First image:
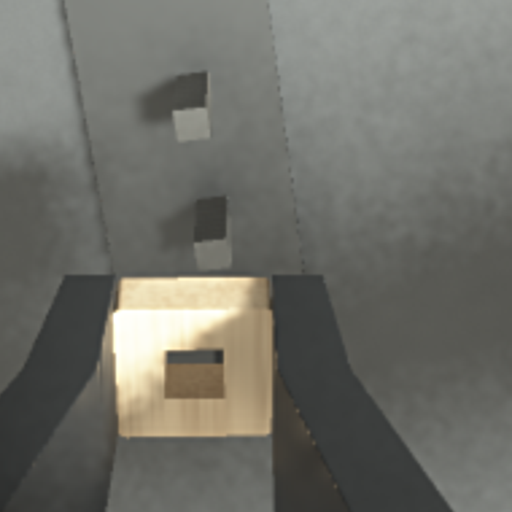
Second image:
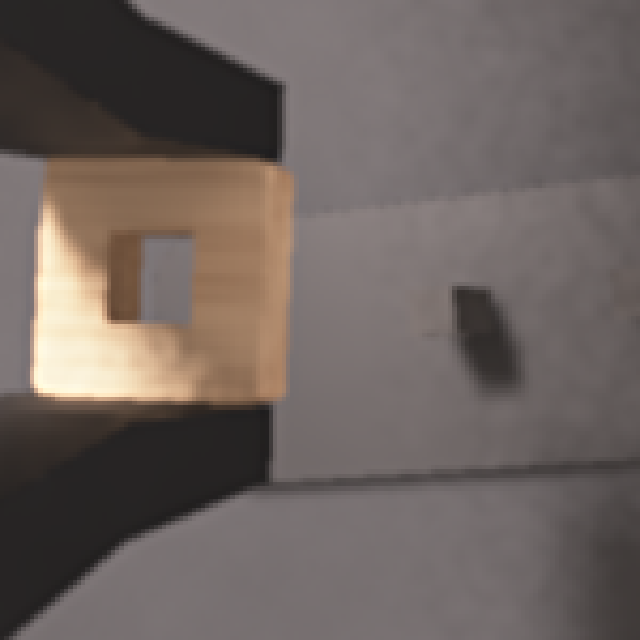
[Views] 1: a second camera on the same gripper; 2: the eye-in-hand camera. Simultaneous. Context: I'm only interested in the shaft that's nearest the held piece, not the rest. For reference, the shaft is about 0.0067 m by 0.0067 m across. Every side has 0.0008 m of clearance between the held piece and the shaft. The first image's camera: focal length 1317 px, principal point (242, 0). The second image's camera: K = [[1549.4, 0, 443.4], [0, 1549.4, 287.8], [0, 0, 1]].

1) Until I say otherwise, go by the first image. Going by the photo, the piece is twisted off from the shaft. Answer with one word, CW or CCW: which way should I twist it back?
CCW
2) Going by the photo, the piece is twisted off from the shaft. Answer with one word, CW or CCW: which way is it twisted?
CW
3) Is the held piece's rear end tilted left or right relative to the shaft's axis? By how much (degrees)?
1 degree right
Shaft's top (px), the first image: (191, 124)
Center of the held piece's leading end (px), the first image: (194, 339)
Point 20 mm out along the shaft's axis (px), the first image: (188, 168)
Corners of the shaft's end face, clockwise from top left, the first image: (172, 111), (206, 107), (210, 137), (177, 142)
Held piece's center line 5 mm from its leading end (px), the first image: (194, 362)
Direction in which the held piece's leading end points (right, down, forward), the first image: [-0.02, -0.39, 0.92]
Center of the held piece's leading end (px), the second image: (182, 281)
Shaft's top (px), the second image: (431, 311)
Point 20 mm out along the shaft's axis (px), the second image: (383, 310)
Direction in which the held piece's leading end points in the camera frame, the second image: [0.23, 0.03, 0.97]
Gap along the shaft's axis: 76.7 mm
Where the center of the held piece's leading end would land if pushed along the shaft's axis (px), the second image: (432, 292)
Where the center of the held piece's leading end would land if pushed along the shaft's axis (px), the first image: (205, 124)
